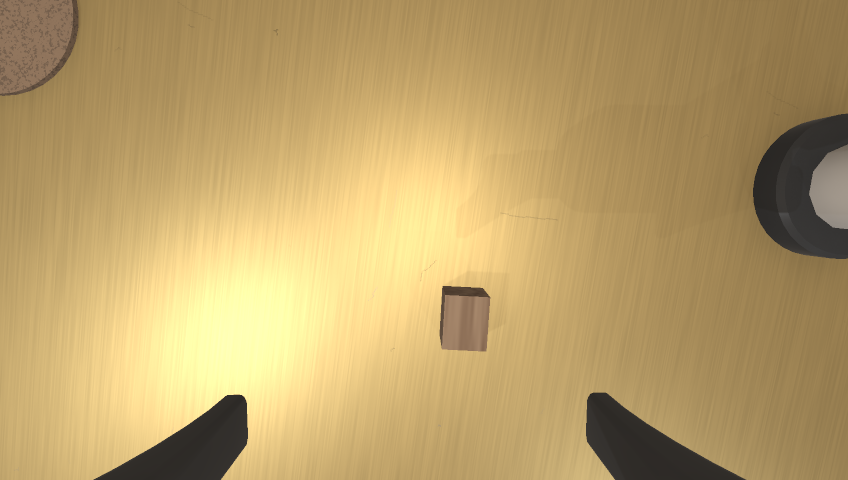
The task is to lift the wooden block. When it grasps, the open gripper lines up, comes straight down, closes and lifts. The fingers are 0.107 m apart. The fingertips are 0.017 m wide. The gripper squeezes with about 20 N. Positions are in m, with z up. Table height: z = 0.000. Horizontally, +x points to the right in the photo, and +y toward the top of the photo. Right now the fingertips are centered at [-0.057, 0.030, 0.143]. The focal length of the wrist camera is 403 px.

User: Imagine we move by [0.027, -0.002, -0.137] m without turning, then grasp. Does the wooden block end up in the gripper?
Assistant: Yes

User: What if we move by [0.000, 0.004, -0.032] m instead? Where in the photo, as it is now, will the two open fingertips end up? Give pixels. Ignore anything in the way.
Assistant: [281, 366] and [552, 365]

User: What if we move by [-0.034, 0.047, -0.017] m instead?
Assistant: [164, 263] and [473, 263]

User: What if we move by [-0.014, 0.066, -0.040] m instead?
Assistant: [248, 208] and [516, 208]

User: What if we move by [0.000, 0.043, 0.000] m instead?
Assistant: [242, 282] and [591, 282]
